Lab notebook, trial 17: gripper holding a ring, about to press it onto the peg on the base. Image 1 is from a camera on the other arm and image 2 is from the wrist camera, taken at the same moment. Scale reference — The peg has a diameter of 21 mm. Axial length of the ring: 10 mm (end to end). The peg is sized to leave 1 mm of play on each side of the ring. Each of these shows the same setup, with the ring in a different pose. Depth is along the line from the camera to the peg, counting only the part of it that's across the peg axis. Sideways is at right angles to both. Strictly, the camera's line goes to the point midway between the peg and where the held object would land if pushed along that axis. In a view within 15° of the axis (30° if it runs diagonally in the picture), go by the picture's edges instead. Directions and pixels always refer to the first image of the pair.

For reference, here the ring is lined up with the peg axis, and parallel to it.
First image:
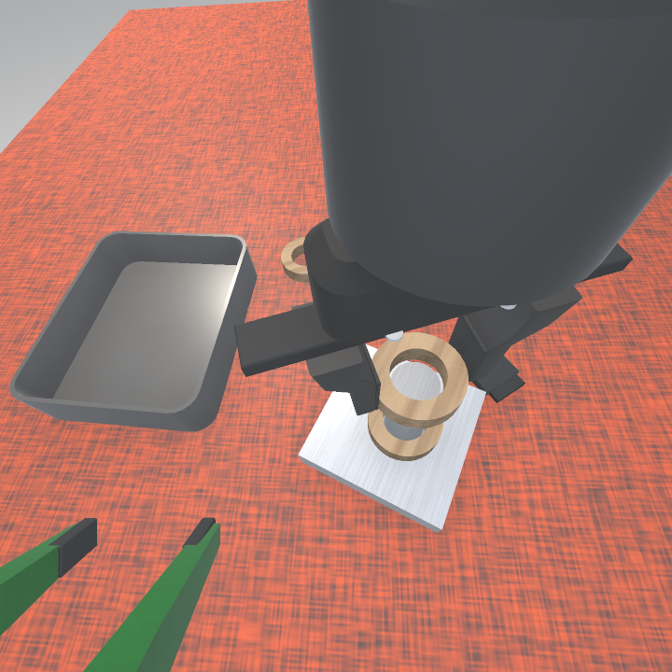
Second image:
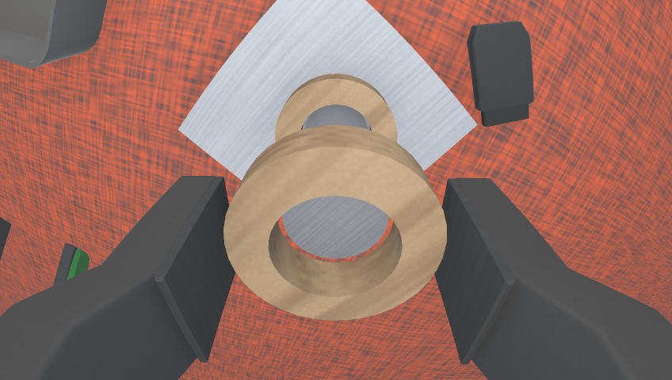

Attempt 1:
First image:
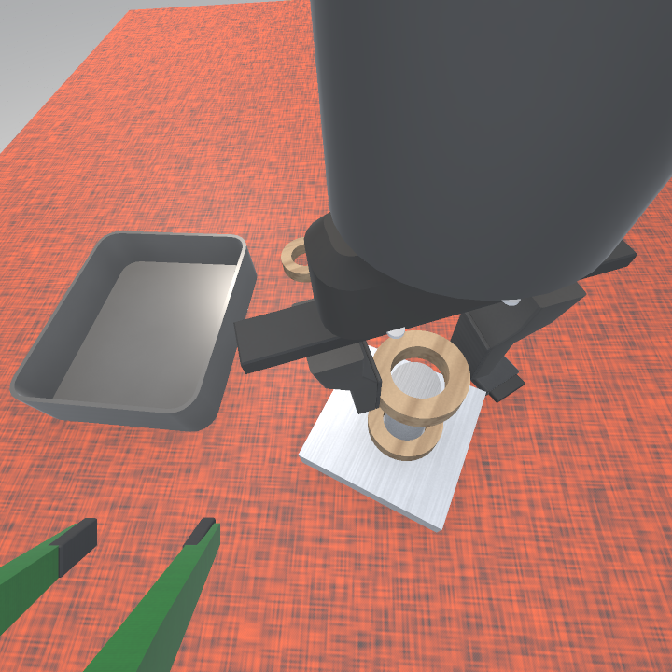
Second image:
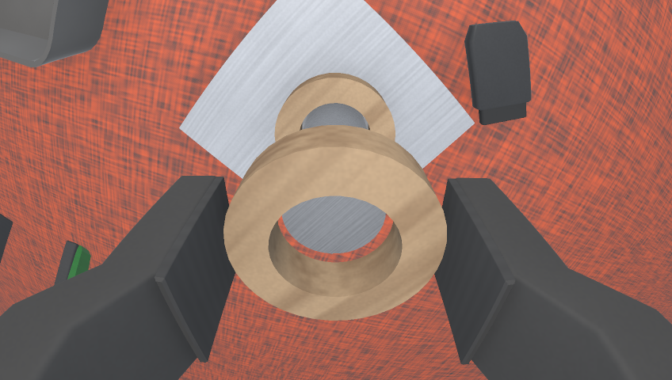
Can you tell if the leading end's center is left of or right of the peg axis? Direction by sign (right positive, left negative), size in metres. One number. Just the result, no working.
0.000
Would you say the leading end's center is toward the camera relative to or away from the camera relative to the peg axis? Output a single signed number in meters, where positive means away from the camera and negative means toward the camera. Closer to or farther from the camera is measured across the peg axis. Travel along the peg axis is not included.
0.000
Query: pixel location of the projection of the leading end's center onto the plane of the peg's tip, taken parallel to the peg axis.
(416, 383)
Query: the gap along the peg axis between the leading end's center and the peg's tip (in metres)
0.002 m

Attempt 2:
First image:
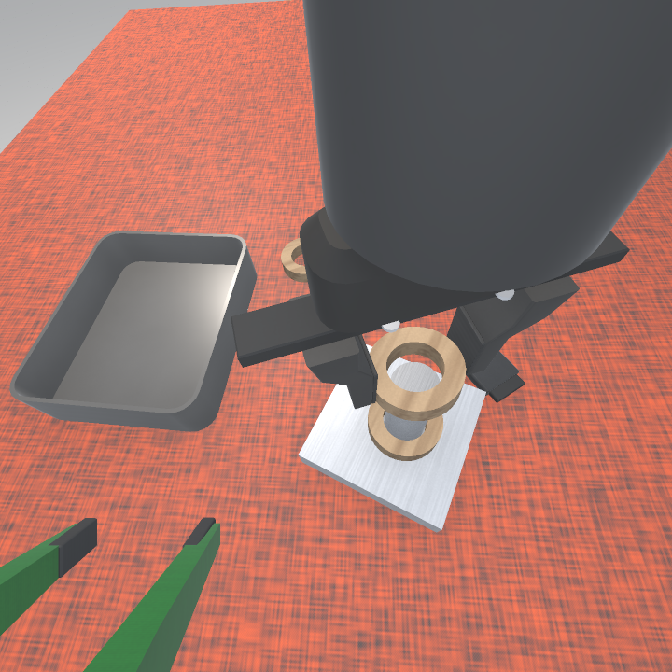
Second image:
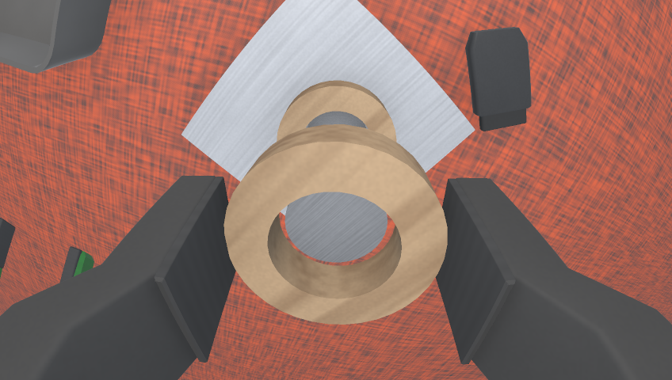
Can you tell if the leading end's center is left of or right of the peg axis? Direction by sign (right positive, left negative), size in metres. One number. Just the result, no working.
-0.001
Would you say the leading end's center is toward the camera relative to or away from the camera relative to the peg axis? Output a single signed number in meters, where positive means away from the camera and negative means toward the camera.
0.002
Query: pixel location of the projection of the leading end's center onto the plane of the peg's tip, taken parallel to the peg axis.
(413, 379)
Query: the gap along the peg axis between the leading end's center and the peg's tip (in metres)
0.002 m

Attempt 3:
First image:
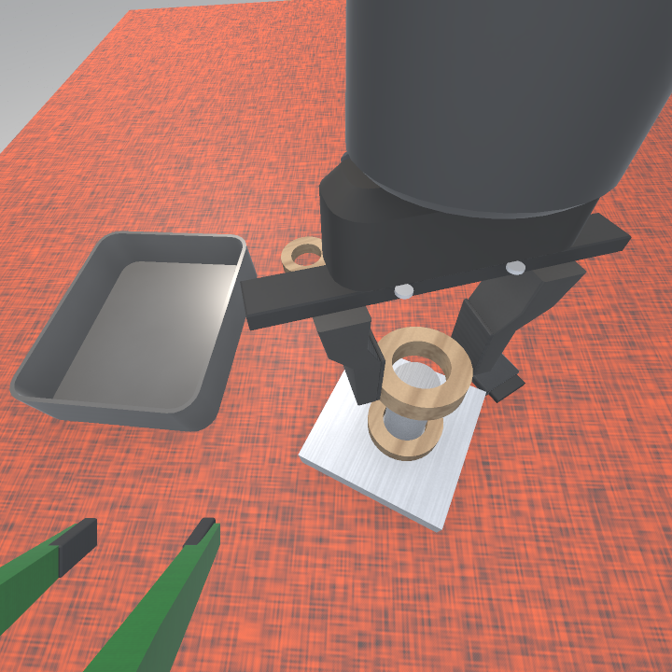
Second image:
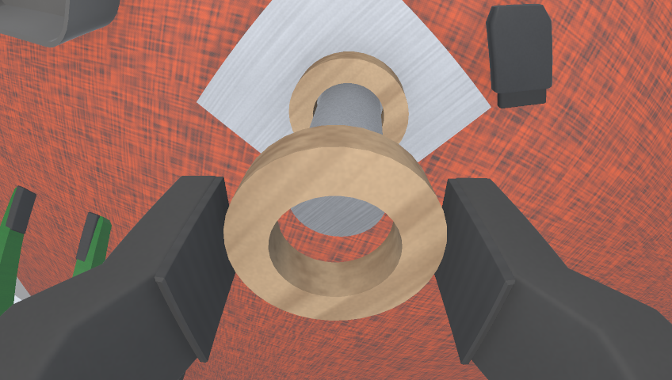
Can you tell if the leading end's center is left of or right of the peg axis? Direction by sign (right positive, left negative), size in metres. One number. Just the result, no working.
0.000
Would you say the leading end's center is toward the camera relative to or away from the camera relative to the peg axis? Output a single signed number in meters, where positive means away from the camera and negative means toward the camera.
0.000
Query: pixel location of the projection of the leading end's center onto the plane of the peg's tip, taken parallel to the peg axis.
(415, 383)
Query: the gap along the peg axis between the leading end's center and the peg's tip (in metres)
0.006 m
